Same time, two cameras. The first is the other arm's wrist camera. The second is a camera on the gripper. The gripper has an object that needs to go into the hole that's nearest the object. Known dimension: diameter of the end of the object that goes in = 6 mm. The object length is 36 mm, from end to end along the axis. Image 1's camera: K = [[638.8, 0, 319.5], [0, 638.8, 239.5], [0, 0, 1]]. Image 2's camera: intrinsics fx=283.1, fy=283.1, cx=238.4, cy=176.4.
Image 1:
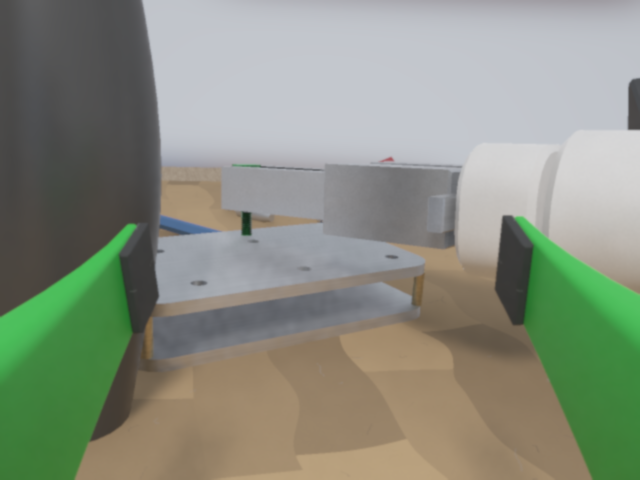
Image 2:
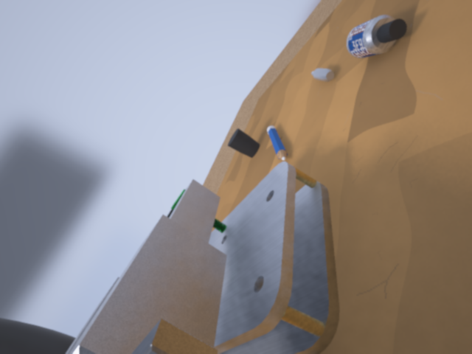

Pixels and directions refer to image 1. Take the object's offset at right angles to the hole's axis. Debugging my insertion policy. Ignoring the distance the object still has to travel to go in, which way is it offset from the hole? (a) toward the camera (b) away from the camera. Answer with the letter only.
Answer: b
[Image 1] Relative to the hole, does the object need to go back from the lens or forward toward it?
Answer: Forward toward the lens, 6 mm.
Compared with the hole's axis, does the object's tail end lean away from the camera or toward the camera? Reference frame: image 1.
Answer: Away
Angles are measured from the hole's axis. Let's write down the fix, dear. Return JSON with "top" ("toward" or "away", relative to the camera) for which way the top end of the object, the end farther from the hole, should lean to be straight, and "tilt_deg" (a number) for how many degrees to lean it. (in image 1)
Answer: {"top": "toward", "tilt_deg": 6}
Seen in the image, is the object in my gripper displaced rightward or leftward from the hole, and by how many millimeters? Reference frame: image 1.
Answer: Leftward, 3 mm
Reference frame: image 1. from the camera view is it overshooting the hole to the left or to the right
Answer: to the left
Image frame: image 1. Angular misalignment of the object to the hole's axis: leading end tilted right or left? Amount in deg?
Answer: Right, 1°
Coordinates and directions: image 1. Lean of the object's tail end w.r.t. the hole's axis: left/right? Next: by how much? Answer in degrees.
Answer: Left, 1°
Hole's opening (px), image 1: (253, 241)
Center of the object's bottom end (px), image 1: (246, 235)
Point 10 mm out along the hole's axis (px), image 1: (253, 221)
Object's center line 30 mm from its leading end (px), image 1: (246, 175)
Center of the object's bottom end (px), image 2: (224, 229)
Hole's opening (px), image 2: (224, 239)
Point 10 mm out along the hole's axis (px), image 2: (210, 231)
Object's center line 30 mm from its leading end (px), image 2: (185, 203)
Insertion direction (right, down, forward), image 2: [0.84, 0.49, 0.23]
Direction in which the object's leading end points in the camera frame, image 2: [0.81, 0.57, 0.17]
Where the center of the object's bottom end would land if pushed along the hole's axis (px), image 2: (226, 230)
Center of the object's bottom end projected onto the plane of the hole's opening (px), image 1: (246, 238)
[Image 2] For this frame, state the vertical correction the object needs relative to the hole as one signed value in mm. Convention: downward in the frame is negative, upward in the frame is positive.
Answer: -5 mm
